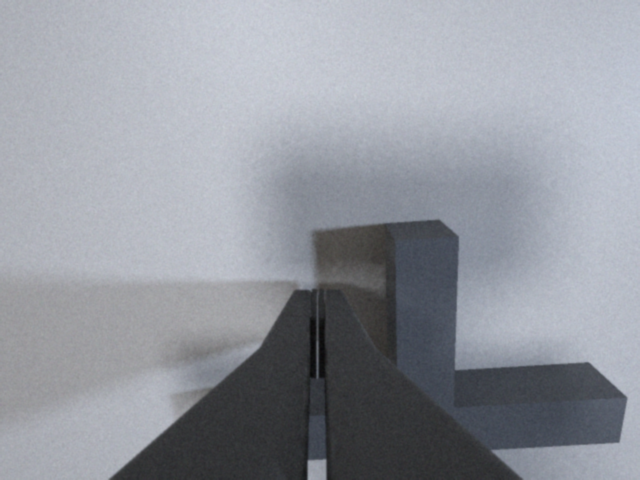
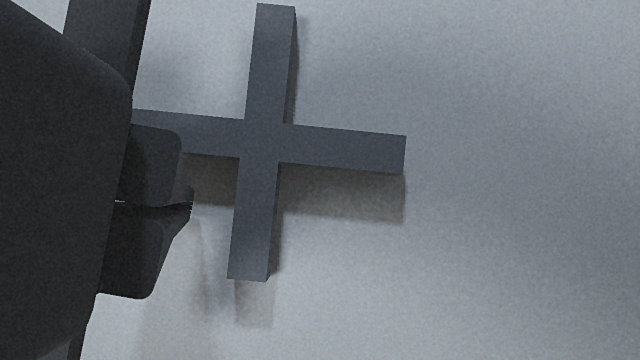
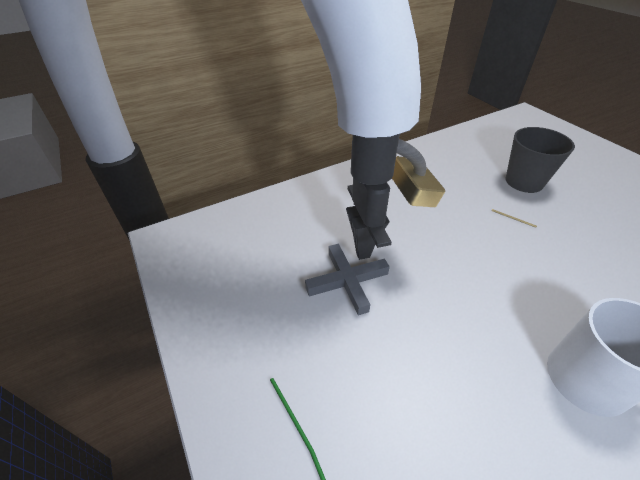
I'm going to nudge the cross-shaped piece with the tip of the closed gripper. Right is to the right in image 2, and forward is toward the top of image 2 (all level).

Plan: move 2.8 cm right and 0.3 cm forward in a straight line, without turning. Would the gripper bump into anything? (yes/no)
yes
